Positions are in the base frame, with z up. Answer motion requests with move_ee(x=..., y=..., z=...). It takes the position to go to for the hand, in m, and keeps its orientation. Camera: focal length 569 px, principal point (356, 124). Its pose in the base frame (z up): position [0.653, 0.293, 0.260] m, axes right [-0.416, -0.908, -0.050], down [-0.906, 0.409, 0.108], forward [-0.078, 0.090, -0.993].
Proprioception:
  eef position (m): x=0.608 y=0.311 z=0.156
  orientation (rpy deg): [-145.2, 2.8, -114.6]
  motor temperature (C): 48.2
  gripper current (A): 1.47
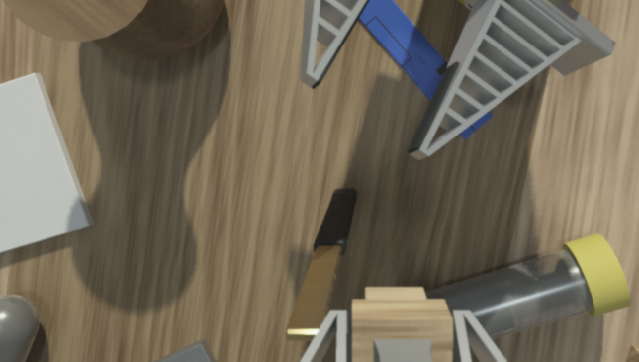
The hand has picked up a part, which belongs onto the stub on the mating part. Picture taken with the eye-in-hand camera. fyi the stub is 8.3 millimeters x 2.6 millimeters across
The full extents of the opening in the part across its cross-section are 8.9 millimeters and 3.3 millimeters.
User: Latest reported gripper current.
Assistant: 1.47 A
